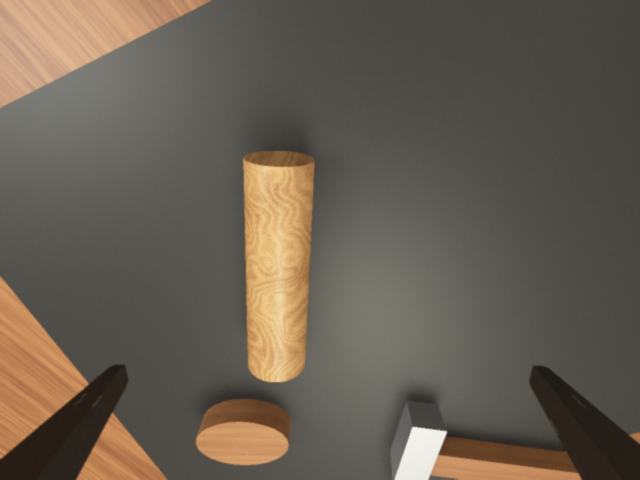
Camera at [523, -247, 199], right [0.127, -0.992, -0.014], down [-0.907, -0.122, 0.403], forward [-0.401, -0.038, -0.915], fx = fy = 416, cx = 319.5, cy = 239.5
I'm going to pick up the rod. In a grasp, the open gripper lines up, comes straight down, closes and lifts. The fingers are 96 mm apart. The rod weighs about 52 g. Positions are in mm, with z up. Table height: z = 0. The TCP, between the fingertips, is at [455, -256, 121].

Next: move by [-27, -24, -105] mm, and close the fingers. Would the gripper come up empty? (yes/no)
yes
